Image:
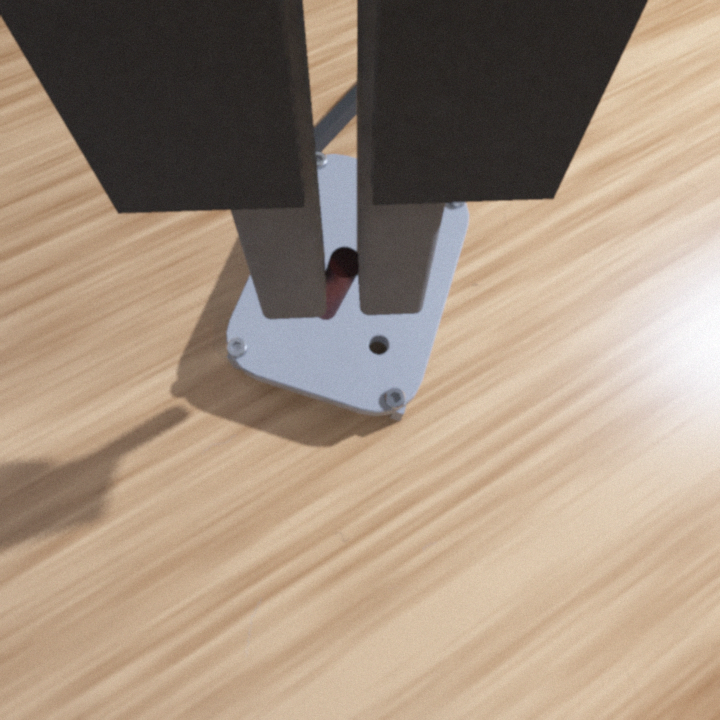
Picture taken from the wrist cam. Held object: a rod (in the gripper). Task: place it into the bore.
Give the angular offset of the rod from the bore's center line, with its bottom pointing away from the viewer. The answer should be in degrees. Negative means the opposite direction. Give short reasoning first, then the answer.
Bottom at (325, 308)
30 mm back along its center line: (342, 270)
If it were straight, that would be at (317, 235)
The difference has a component of 31.4 px toward the viewer
At about 5.12 px/mm, that's 31.4 / 5.12 = 6.1 mm
Its top leans asin(6.1 / 30) = 12° that way, so its bottom points away from the viewer
Answer: +12
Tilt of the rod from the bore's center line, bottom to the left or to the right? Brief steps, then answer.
Bottom at (325, 308)
30 mm back along its center line: (342, 270)
If it were straight, that would be at (317, 235)
The difference has a component of 25.6 px to the right
At about 5.84 px/mm, that's 25.6 / 5.84 = 4.4 mm
Its top leans asin(4.4 / 30) = 8° that way, so its bottom points to the left
Answer: left
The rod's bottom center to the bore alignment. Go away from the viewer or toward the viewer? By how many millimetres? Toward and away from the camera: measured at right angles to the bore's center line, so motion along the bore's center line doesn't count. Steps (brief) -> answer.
Bottom at (325, 308), bore at (378, 344)
Gap along the axis ≈ 20.8 mm
Pushed straight in, it lands at (329, 341)
Its miss has a component of 2.5 px away from the viewer
Scale that way ≈ 3.48 px/mm
Offset = 2.5 / 3.48 = 0.7 mm
Answer: toward, 0.7 mm
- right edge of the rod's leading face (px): (337, 309)
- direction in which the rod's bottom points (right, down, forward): [-0.16, 0.12, 0.98]
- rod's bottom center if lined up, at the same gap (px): (383, 312)
